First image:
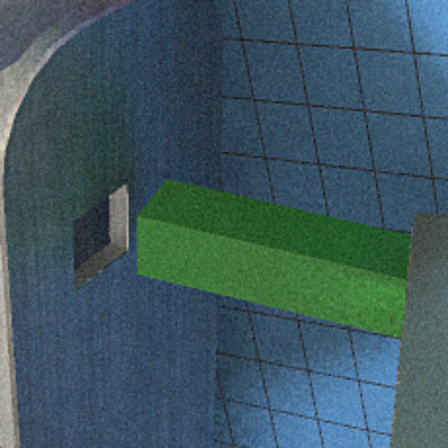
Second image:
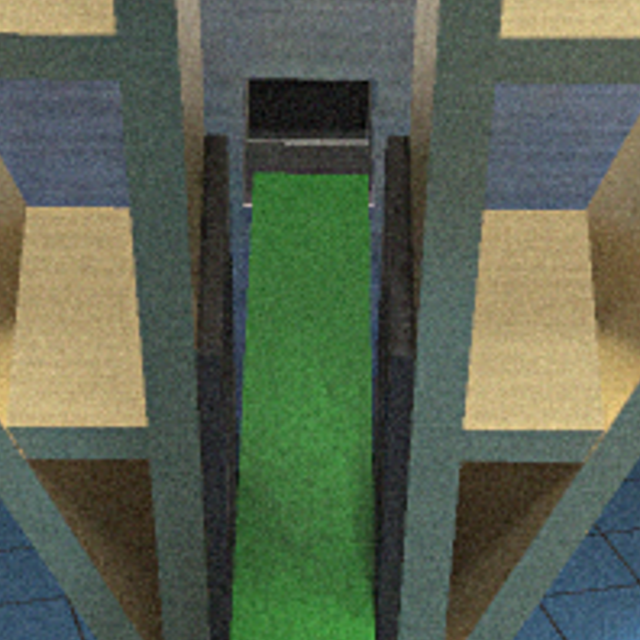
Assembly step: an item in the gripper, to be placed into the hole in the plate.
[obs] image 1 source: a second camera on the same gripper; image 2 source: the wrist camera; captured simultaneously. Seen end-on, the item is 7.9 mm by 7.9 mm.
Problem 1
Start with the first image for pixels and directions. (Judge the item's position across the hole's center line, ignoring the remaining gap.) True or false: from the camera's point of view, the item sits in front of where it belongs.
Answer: False
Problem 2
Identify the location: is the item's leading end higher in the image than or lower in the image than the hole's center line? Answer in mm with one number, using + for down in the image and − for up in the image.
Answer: -3
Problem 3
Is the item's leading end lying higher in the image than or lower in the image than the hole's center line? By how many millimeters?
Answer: Higher, 3 mm
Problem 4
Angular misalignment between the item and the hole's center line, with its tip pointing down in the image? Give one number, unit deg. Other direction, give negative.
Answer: 9
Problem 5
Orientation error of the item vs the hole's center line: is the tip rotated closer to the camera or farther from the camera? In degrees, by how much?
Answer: Closer, 11 degrees
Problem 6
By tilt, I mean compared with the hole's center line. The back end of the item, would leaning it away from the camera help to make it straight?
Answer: No
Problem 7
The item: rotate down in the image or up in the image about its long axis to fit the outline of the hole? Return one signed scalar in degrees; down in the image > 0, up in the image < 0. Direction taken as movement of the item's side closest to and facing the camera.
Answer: 0
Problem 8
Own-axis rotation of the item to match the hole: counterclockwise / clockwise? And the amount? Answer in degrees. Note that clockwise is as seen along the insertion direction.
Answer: 0 degrees
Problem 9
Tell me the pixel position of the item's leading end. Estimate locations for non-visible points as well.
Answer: (152, 225)
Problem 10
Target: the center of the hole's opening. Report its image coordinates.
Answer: (101, 236)
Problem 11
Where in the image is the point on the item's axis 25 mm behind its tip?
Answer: (365, 276)
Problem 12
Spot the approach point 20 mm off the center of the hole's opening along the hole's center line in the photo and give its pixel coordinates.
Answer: (253, 300)
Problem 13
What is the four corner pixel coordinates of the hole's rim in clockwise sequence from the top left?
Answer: (73, 222), (127, 184), (128, 250), (76, 290)
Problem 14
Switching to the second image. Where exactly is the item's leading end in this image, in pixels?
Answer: (310, 222)
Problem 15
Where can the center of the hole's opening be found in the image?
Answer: (308, 143)
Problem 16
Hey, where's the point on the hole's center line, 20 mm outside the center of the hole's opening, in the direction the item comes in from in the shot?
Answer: (308, 245)
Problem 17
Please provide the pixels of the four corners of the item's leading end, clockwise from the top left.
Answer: (253, 173), (368, 174), (366, 269), (254, 268)
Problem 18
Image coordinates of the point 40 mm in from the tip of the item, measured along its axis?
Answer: (303, 612)
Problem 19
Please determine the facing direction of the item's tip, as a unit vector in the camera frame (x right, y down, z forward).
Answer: [0.01, -0.68, 0.73]
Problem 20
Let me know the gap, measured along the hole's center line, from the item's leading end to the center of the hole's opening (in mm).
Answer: 3 mm
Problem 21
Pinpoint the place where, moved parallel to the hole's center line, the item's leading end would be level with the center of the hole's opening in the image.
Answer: (310, 205)
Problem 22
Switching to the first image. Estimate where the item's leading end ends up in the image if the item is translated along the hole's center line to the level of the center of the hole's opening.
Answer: (128, 216)
